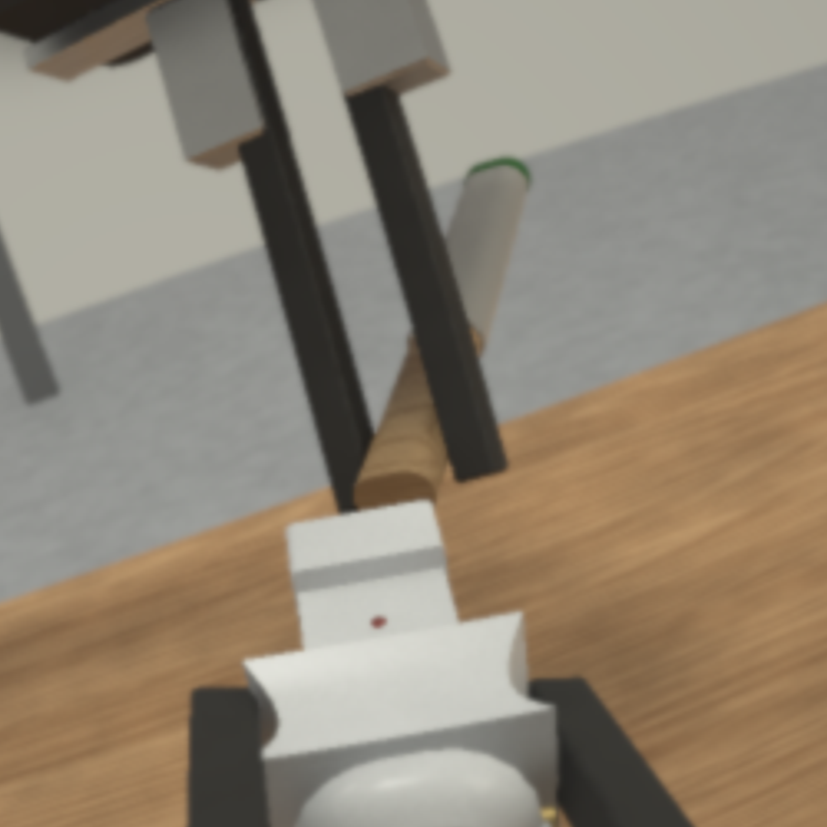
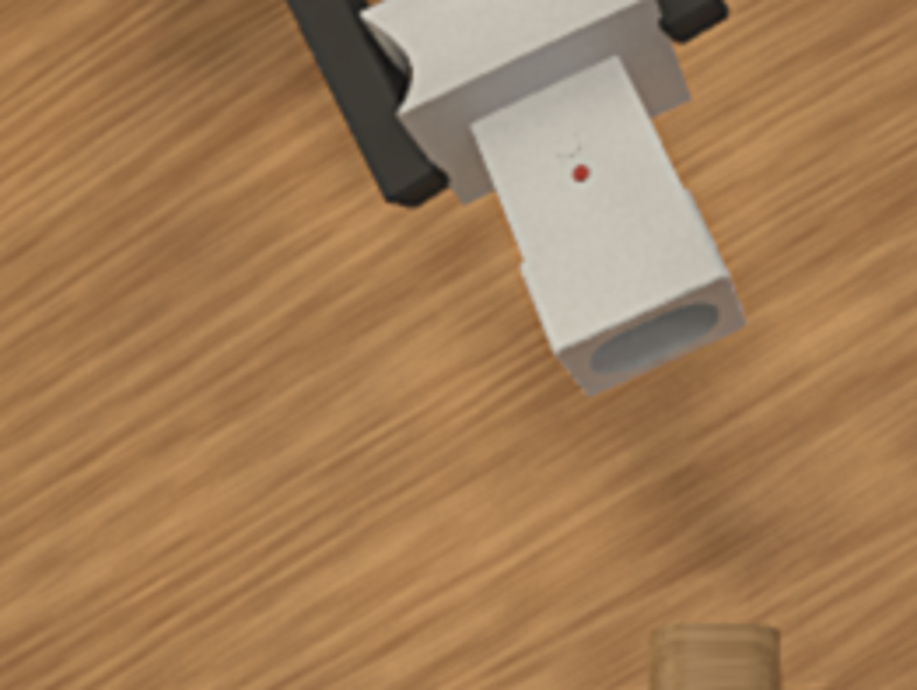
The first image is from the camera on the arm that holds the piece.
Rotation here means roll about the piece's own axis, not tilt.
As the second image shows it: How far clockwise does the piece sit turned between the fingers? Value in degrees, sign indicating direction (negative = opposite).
11
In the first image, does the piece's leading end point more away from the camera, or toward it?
Away
